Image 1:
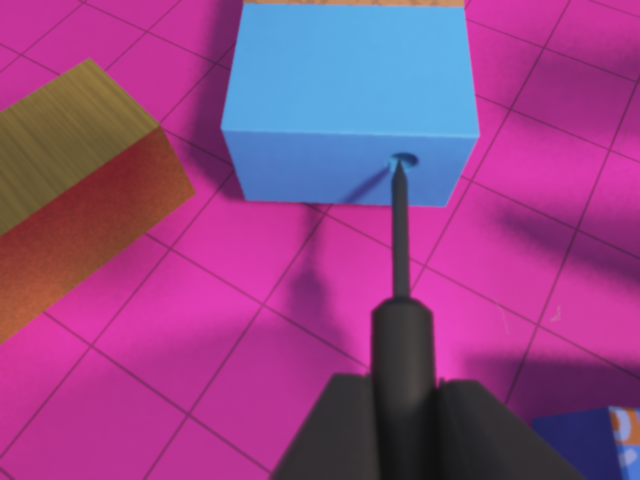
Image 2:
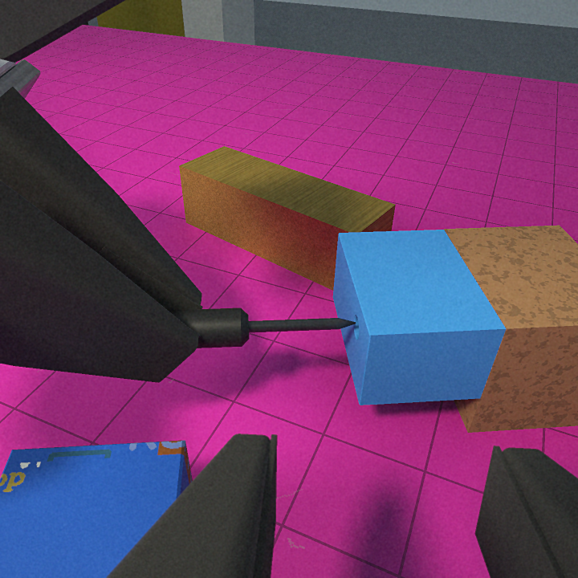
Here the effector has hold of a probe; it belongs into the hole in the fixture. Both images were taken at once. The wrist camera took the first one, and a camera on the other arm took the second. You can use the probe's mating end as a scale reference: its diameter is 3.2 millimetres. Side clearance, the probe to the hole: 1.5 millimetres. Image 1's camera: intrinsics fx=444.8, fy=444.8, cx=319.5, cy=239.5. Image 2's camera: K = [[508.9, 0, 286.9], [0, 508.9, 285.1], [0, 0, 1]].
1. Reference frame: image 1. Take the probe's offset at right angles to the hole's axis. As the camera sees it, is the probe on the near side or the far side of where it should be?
the near side
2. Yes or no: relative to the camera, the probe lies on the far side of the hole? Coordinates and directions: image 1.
No
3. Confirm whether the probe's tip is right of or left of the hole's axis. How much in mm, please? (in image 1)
left, 0.6 mm
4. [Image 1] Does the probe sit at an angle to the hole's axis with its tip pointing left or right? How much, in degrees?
0 degrees
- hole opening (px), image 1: (401, 162)
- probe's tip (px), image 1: (399, 160)
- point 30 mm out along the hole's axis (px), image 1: (406, 306)
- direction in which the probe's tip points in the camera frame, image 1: [0.06, -0.90, 0.43]
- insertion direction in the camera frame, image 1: [0.05, -0.90, 0.42]
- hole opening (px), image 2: (356, 327)
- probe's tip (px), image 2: (355, 322)
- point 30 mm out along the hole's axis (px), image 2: (247, 332)
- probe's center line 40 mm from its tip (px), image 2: (209, 328)
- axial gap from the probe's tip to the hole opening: 0.2 mm
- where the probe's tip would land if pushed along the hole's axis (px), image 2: (356, 322)
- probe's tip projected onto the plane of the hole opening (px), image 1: (399, 160)
